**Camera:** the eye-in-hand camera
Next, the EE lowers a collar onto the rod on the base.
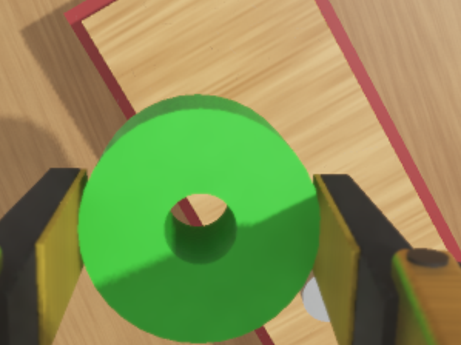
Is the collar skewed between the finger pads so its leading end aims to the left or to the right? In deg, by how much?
left, 2°
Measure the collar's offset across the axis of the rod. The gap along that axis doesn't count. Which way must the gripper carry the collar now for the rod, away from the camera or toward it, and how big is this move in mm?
Away from the camera, 30.1 mm.
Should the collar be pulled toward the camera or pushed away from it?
pushed
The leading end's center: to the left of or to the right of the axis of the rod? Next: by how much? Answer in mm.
left, 20.0 mm
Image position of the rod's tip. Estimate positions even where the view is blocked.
(329, 297)
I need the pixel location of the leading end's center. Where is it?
(197, 196)
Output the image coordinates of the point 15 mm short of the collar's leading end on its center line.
(199, 217)
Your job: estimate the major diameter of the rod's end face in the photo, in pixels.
53 px
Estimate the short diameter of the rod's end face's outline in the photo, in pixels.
49 px
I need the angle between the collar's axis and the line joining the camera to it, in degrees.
13°
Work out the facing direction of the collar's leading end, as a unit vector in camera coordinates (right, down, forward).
[-0.06, -0.17, 0.98]
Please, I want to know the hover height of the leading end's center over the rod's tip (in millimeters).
12.0 mm
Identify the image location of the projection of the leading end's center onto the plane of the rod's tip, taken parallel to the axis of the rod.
(198, 180)
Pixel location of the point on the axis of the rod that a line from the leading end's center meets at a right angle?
(338, 321)
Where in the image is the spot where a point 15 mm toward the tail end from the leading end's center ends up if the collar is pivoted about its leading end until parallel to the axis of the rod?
(196, 220)
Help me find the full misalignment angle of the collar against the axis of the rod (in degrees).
2°
